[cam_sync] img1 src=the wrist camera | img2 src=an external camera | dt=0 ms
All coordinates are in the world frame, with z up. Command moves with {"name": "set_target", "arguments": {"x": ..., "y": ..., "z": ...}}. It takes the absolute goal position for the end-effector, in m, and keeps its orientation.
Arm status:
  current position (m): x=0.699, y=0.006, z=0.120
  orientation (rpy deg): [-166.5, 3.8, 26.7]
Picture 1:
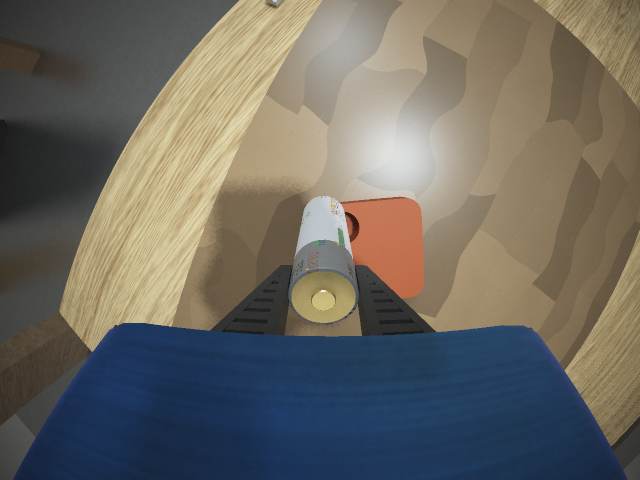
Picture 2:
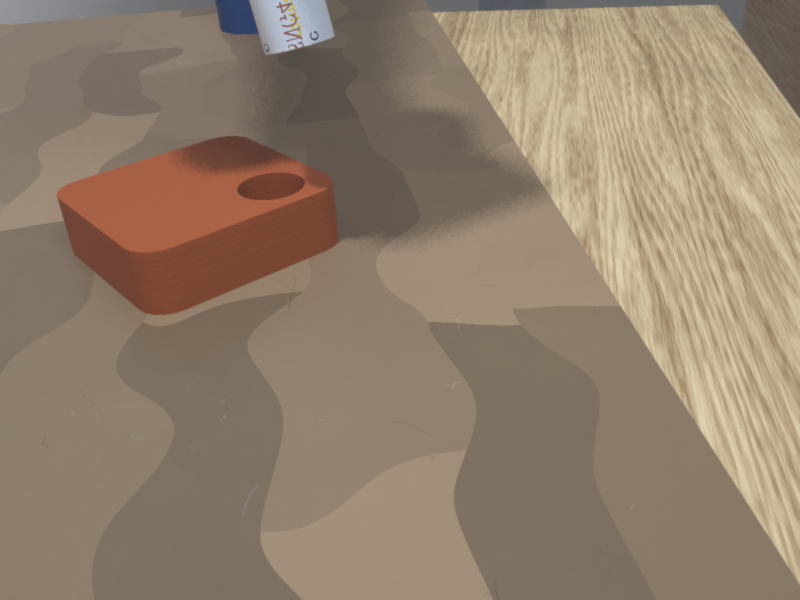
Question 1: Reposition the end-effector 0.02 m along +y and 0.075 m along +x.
{"name": "set_target", "arguments": {"x": 0.774, "y": 0.026, "z": 0.120}}
